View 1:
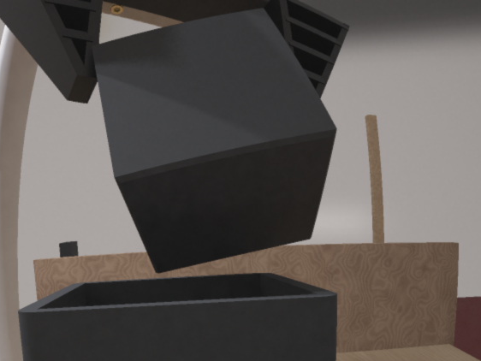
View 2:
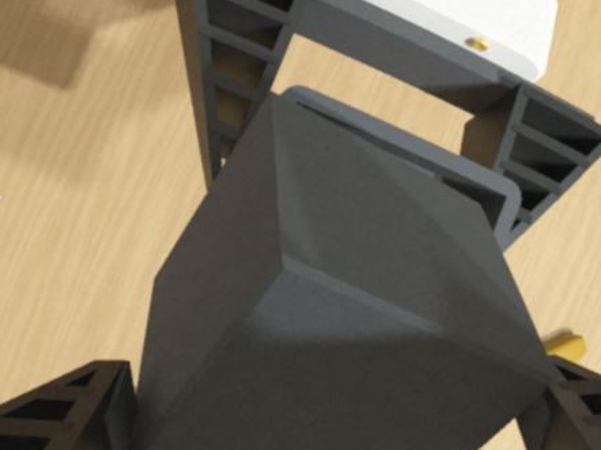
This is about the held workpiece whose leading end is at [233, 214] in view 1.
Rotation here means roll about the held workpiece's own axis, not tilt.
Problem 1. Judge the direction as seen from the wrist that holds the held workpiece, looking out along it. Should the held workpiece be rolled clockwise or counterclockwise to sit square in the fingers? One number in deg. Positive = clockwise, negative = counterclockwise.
-32.7
